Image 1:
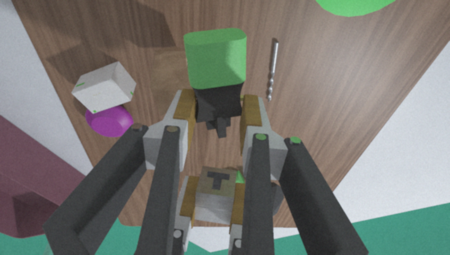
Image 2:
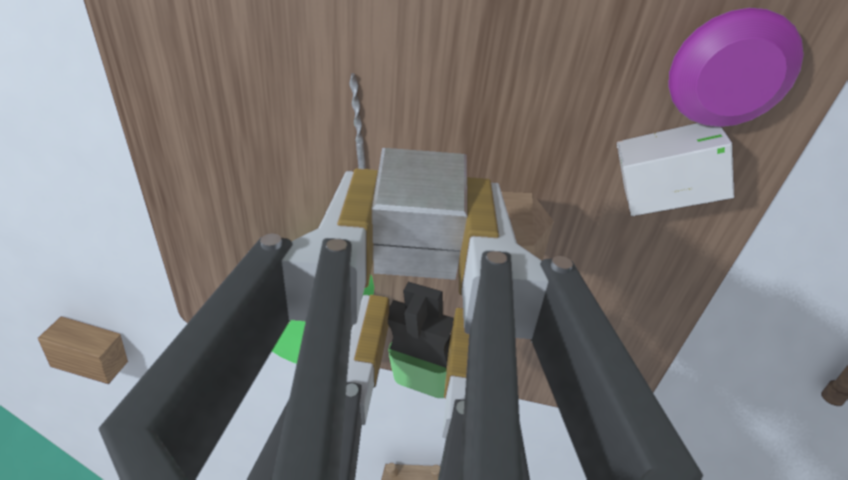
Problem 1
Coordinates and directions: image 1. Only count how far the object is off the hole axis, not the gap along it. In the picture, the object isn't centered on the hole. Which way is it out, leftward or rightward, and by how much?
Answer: Leftward, 2 mm
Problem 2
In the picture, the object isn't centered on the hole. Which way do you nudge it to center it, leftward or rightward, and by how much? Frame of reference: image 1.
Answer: Rightward, 2 mm
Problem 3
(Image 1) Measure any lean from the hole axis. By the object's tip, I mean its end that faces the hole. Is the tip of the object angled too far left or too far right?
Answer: Too far right
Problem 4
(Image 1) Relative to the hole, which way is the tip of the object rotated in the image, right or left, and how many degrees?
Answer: Right, 7 degrees
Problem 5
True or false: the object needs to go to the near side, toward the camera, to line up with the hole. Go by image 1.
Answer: True
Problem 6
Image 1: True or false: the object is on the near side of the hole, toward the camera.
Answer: False
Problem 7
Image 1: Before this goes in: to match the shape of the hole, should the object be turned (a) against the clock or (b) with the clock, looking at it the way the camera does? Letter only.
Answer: b
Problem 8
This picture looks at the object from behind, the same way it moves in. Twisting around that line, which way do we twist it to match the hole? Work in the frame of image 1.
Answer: Clockwise.
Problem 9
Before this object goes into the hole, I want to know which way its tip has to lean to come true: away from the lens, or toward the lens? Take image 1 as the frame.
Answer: Toward the lens
